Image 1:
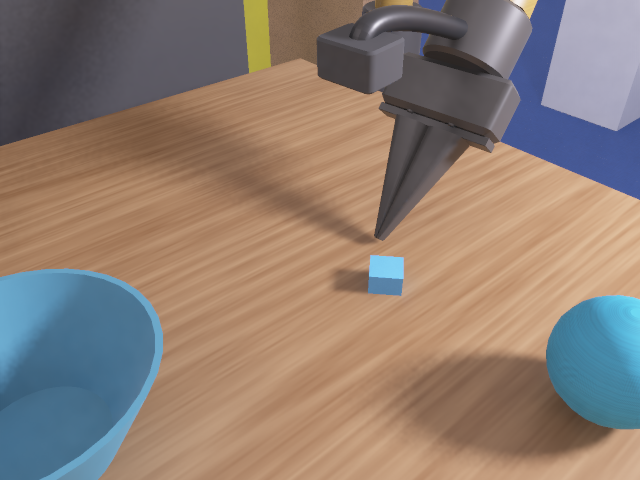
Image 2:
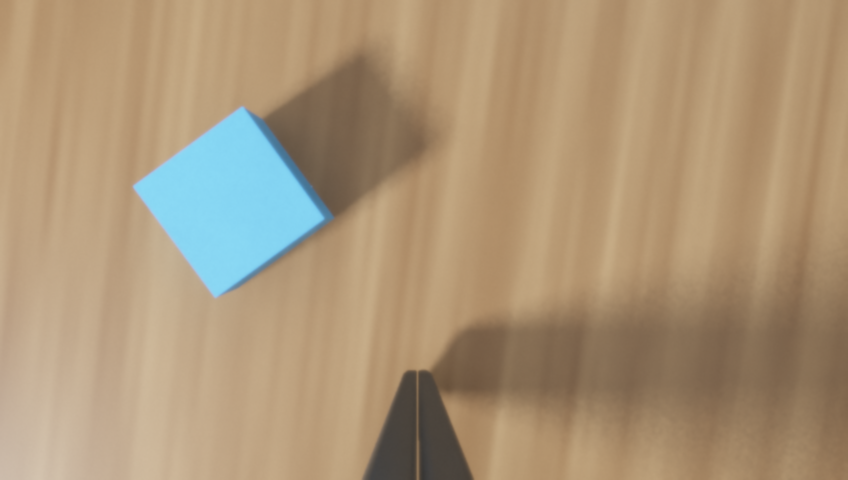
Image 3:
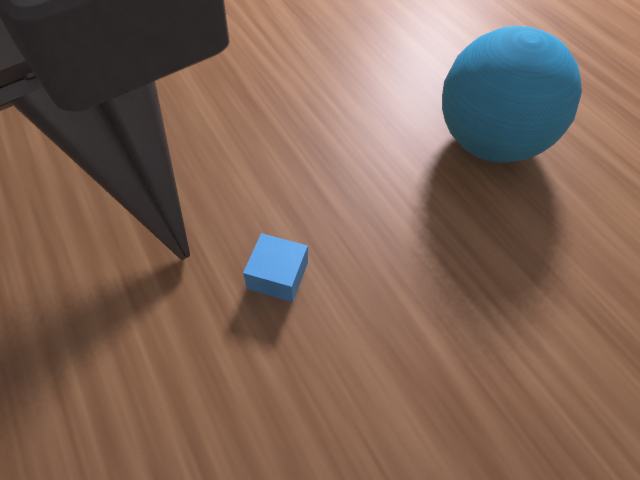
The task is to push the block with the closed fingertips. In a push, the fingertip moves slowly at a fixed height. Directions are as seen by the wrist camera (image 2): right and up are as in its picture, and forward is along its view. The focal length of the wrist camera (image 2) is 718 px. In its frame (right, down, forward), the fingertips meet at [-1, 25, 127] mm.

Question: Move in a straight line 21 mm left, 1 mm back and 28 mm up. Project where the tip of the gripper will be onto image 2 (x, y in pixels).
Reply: [295, 223]

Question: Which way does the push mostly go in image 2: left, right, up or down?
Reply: up

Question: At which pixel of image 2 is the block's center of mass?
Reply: [239, 203]

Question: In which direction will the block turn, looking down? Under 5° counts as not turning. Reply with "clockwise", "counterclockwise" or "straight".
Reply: counterclockwise

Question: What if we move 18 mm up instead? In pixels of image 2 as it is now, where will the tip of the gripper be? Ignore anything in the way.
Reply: [417, 279]

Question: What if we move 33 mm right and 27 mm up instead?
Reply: [603, 227]
